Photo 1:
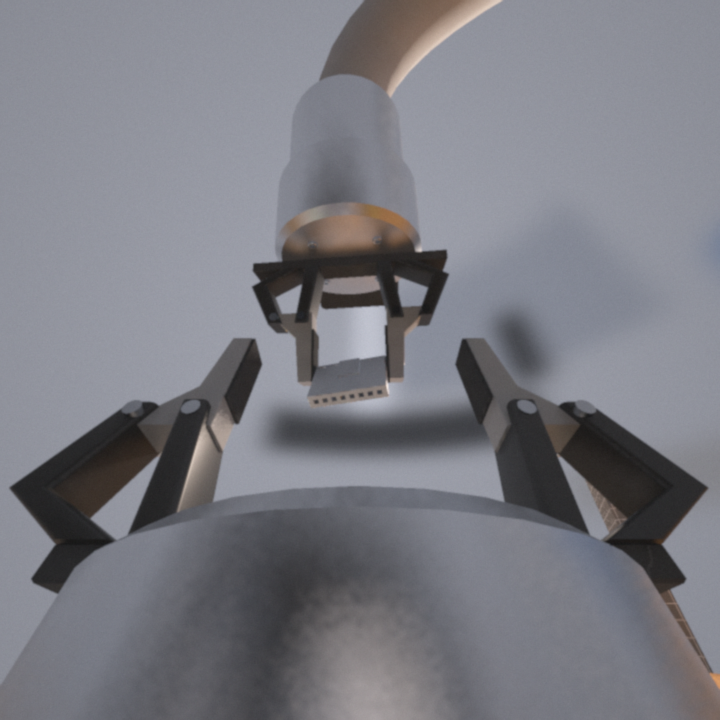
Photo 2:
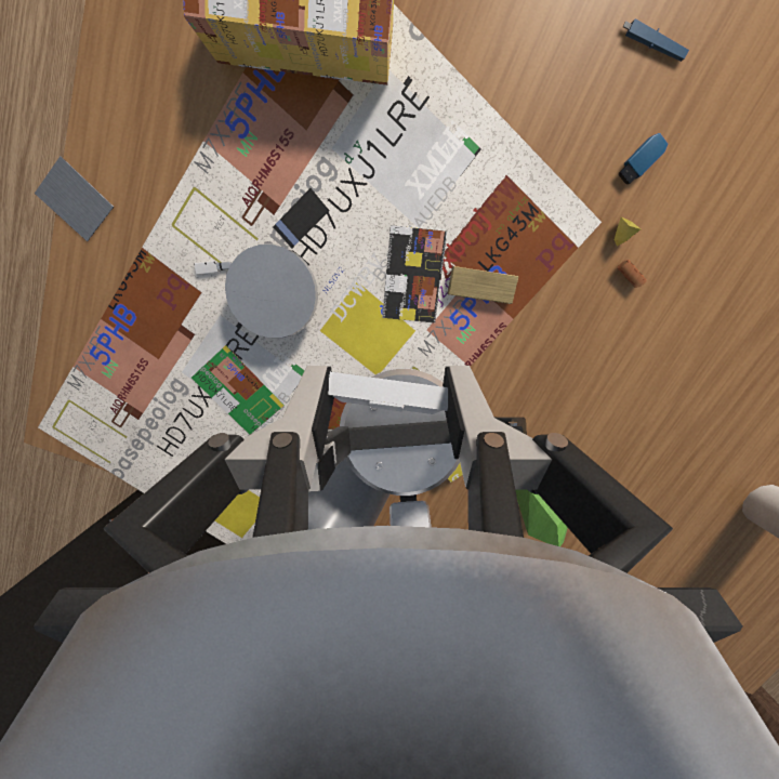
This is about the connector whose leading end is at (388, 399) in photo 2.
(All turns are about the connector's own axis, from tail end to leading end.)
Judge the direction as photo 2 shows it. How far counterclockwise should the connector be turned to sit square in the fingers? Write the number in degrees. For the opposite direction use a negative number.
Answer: 8

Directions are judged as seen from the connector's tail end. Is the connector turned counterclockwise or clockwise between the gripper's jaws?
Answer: Clockwise

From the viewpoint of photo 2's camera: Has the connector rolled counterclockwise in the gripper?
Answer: No

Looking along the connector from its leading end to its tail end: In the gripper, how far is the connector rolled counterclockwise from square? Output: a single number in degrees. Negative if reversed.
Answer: 8
